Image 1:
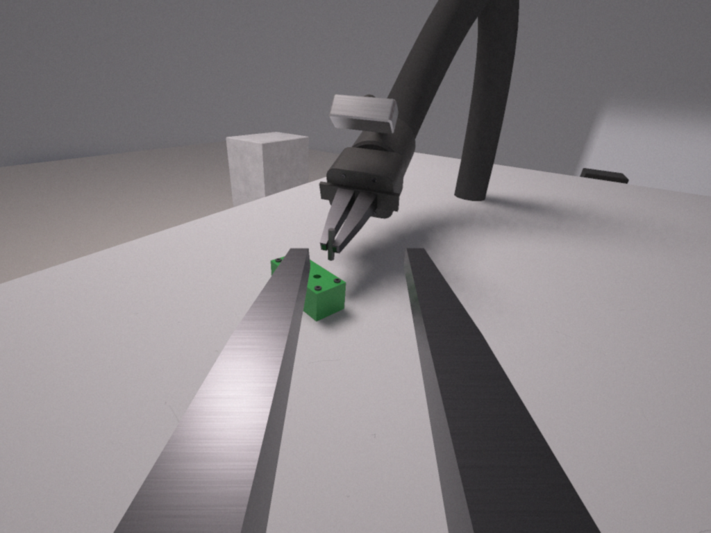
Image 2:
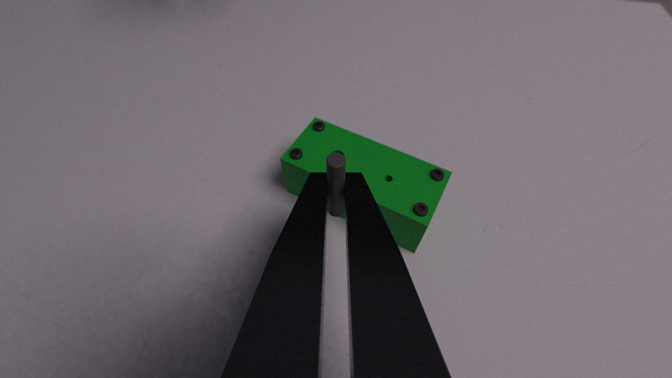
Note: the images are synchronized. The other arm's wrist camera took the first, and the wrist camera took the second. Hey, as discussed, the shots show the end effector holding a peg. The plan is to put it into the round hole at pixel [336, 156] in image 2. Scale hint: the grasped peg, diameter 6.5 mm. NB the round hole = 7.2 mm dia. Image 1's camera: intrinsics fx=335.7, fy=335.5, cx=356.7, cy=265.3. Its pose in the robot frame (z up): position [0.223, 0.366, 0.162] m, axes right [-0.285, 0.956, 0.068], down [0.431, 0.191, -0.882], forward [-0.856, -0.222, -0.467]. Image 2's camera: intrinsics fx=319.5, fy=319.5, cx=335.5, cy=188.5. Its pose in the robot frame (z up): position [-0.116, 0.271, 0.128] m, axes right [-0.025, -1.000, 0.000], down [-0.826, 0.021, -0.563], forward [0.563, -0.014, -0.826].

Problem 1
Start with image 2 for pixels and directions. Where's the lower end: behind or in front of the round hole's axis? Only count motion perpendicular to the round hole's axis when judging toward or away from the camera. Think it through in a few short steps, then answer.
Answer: Image 2: lower end at (336, 210), round hole at (336, 156)
Image 1: lower end at (331, 259), round hole at (317, 276)
Let g be the gap along the axis, d the offset away from image 2's camera, and s the offset to the right in image 2
s ≈ -0.3 mm
In image 2 it looks -22.3 mm out along the axis: 0.64 g + 0.76 d = -22.3
In image 1 it looks 16.7 mm out along the axis: 0.87 g - 0.46 d + 0.2 s = 16.7
Solving: g = 2.6 mm, d = -31.5 mm
Final answer: in front
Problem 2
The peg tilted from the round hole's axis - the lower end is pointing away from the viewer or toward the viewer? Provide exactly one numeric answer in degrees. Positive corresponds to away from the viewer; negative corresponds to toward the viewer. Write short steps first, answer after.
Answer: If it were straight, the peg would be seen about 30° from end-on
It's seen about 33° from end-on
Its tail end leans 33 - 30 = 3° away from the viewer, so its lower end points toward the viewer
Final answer: -3
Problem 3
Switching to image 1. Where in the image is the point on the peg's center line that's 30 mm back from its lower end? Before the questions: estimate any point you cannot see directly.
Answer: (331, 230)
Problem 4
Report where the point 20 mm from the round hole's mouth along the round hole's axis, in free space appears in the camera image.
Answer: (317, 256)
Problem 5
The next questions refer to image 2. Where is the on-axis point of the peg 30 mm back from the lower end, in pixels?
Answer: (335, 162)
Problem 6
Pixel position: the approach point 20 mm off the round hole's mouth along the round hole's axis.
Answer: (336, 125)
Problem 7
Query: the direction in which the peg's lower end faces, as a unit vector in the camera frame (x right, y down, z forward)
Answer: [0.00, 0.59, 0.80]
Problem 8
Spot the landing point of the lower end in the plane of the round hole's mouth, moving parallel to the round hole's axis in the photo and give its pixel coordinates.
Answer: (336, 214)
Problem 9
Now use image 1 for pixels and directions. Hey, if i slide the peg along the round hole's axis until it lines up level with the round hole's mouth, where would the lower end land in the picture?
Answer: (330, 261)
